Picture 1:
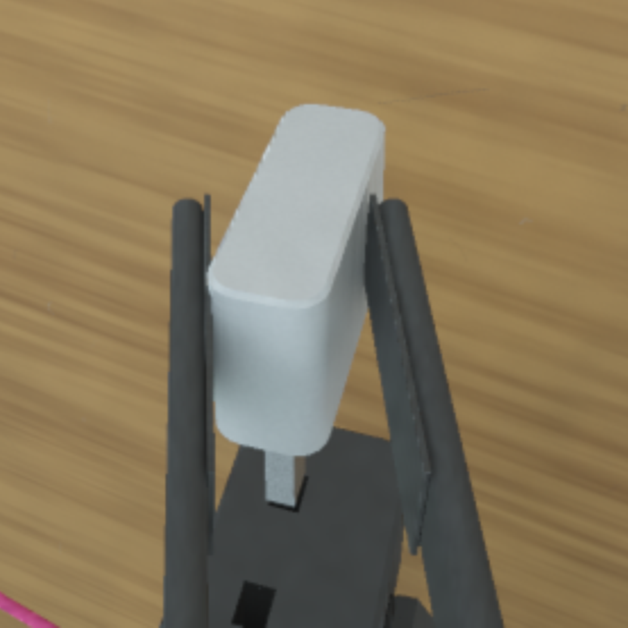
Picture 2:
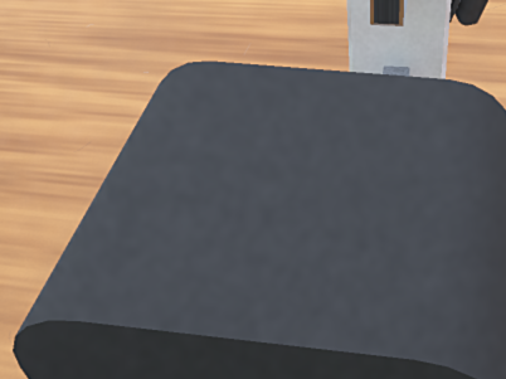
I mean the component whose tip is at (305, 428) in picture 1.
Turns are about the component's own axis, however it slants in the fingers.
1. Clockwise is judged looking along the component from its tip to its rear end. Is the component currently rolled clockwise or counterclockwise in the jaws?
counterclockwise

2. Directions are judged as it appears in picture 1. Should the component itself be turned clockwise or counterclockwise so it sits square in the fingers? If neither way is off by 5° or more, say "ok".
counterclockwise
